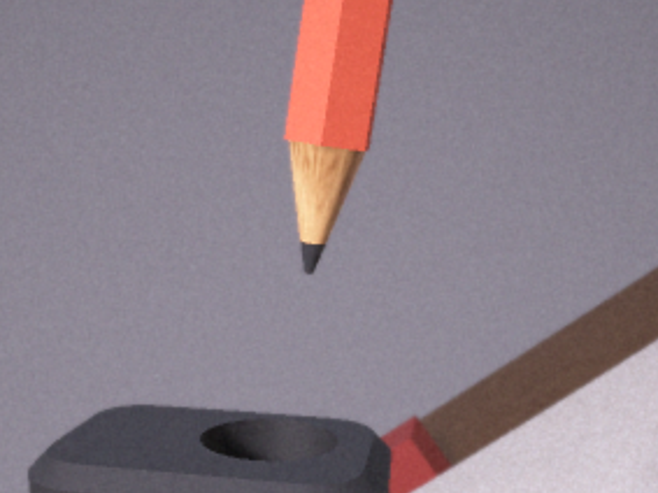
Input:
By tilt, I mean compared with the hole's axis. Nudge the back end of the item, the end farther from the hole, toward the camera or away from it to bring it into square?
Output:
Away from it
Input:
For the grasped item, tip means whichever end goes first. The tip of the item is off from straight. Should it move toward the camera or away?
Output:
toward
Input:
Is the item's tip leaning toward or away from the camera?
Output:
It's leaning away from the camera.
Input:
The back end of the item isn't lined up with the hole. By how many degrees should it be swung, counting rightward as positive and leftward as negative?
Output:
-6.2°
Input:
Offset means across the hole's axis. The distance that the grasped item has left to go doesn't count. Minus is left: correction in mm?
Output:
-4.3 mm
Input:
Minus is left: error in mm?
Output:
4.3 mm
